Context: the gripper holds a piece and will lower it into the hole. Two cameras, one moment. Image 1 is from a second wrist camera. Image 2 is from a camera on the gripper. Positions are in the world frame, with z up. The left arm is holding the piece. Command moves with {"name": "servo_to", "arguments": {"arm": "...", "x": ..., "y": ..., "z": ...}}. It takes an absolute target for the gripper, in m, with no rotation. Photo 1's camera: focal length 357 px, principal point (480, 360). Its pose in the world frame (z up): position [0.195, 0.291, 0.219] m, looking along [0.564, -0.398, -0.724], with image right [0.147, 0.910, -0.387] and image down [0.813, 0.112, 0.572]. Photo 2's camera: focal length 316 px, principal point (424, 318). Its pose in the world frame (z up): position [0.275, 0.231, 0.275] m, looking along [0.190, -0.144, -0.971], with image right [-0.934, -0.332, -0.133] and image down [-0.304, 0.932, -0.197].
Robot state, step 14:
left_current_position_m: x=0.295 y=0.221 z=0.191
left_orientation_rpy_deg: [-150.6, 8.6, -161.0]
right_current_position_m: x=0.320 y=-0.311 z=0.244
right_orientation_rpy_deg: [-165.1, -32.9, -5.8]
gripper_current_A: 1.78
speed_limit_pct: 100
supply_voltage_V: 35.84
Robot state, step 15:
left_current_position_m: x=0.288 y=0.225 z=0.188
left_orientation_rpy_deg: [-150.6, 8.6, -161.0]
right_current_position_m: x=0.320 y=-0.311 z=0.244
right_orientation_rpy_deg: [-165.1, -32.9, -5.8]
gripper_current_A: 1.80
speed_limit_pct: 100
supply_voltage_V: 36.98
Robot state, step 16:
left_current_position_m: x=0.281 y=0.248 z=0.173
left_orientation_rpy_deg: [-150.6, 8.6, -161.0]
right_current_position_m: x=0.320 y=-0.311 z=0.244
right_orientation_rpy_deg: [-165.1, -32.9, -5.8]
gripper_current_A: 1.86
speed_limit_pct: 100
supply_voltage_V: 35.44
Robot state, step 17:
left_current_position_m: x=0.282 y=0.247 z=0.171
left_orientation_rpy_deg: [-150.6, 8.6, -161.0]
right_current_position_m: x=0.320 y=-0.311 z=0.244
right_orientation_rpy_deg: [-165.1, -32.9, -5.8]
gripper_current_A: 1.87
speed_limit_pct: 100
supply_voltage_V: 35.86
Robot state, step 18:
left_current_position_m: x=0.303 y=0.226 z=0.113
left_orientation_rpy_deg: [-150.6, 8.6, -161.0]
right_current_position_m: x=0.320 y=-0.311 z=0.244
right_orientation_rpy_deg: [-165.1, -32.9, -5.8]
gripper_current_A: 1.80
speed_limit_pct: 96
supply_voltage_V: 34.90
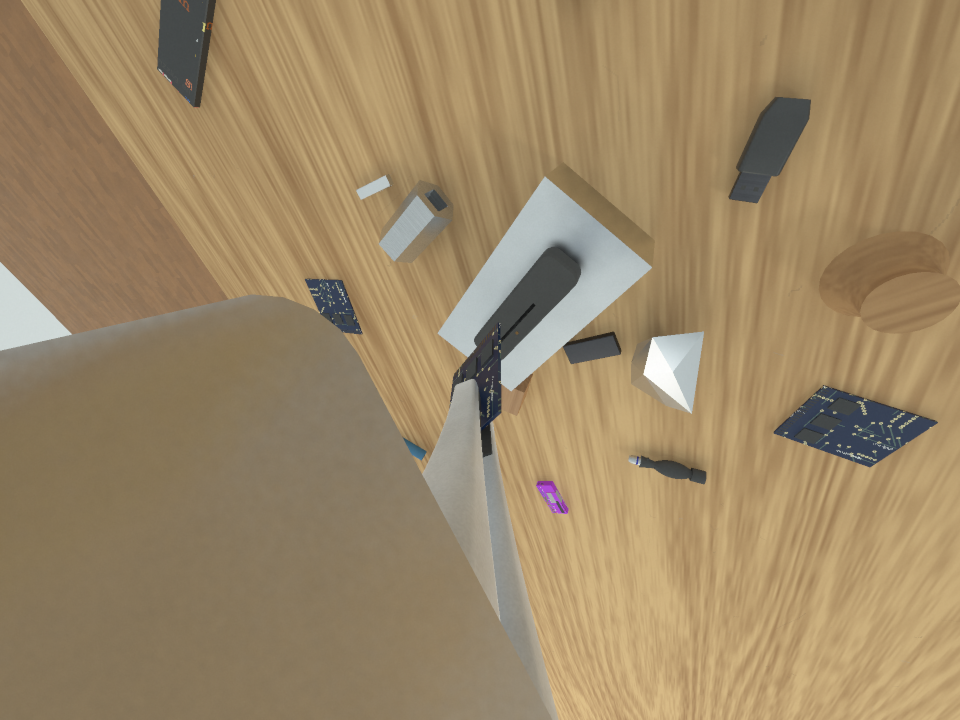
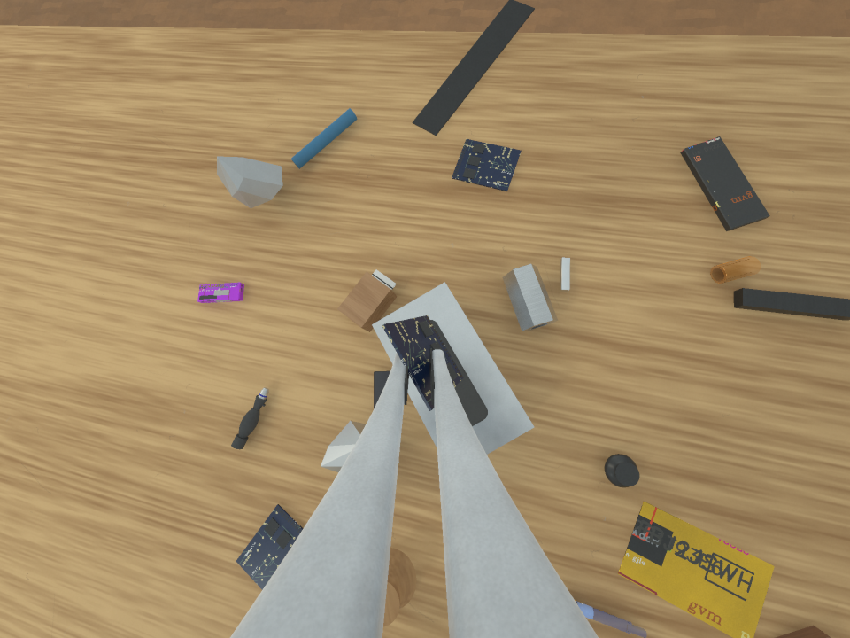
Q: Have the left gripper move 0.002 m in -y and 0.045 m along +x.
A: {"name": "servo_to", "arguments": {"arm": "left", "x": 0.348, "y": 0.224, "z": 0.113}}

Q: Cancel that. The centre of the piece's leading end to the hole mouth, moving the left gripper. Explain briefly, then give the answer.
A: Now at x=0.303 y=0.226 z=0.113
Move by x=0.005 y=0.009 z=-0.033
x: 0.303 + 0.005 = 0.308
y: 0.226 + 0.009 = 0.235
z: 0.113 - 0.033 = 0.080
Final answer: {"name": "servo_to", "arguments": {"arm": "left", "x": 0.308, "y": 0.235, "z": 0.080}}

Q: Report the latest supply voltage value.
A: 34.90 V

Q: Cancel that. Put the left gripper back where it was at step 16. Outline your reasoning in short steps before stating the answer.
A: Now at x=0.303 y=0.226 z=0.113
Move by x=-0.022 y=0.022 z=0.060
x: 0.303 - 0.022 = 0.281
y: 0.226 + 0.022 = 0.248
z: 0.113 + 0.060 = 0.173
Final answer: {"name": "servo_to", "arguments": {"arm": "left", "x": 0.281, "y": 0.248, "z": 0.173}}
